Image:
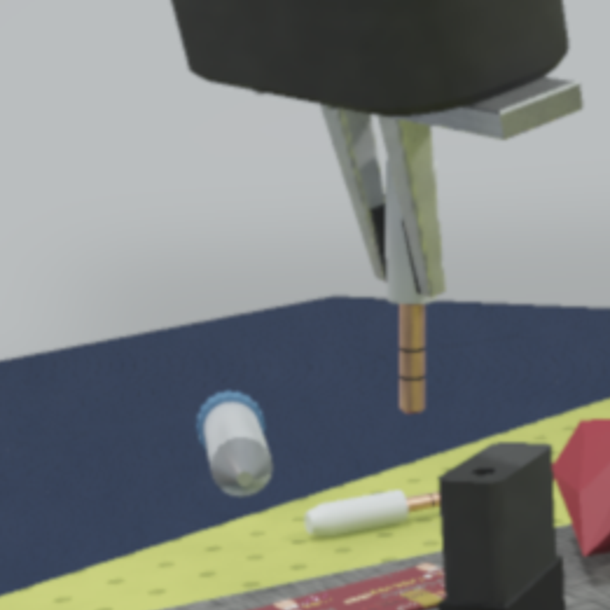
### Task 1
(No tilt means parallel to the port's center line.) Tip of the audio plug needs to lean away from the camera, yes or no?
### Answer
No

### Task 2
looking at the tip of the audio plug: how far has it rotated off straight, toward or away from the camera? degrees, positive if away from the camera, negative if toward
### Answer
+7°

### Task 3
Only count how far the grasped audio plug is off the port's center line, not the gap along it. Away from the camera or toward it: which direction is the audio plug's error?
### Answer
Toward the camera.

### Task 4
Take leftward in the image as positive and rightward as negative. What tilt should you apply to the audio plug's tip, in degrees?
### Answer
-3°

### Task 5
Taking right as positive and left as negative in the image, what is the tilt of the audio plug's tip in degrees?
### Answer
-3°

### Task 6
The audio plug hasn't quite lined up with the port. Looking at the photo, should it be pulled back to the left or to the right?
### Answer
It should be pulled back to the right.

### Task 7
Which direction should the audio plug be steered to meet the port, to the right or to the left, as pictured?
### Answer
It should be steered to the right.

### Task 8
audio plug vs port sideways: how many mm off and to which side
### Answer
18.1 mm, left
